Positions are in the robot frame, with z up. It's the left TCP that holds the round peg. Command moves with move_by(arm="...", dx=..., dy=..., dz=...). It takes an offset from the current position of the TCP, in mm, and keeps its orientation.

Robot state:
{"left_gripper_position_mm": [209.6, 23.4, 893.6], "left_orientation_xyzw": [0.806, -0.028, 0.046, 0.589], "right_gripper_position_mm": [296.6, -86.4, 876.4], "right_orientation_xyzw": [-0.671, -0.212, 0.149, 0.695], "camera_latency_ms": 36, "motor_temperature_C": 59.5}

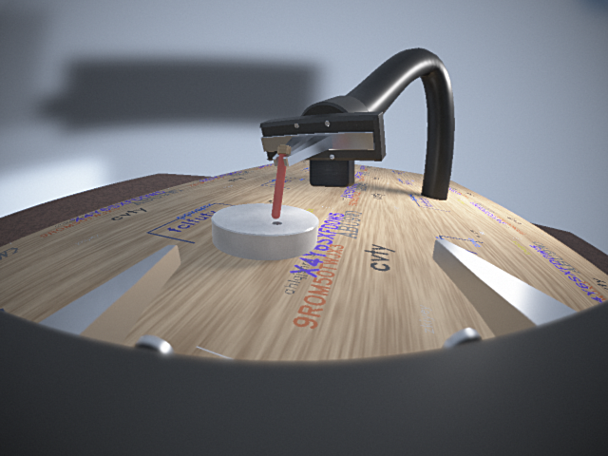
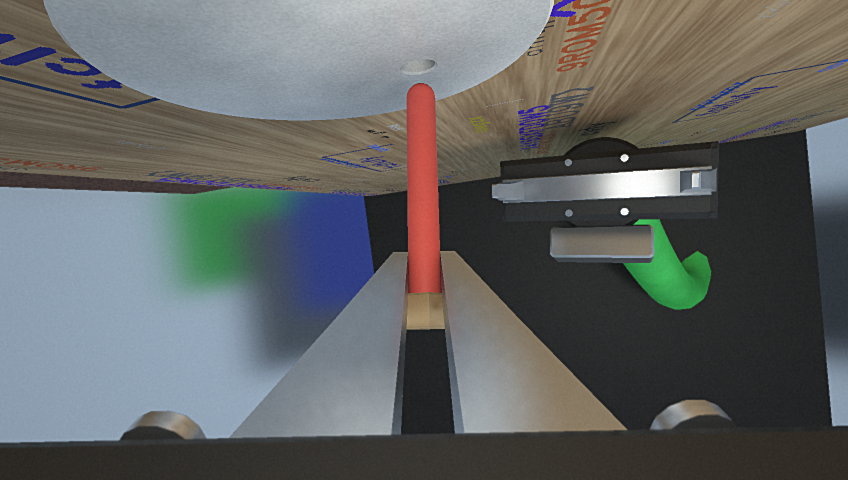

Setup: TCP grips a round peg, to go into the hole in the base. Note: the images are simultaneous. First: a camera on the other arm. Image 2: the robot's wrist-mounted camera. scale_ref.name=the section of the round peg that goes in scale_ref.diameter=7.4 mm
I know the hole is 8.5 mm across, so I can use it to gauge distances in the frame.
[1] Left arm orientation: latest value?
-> [0.806, -0.028, 0.046, 0.589]
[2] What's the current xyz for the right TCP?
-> [296.6, -86.4, 876.4]
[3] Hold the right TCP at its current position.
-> move_by(arm="right", dx=0.0, dy=0.0, dz=0.0)
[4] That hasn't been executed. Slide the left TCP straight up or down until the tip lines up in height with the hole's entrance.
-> move_by(arm="left", dx=0.0, dy=0.0, dz=-3.9)
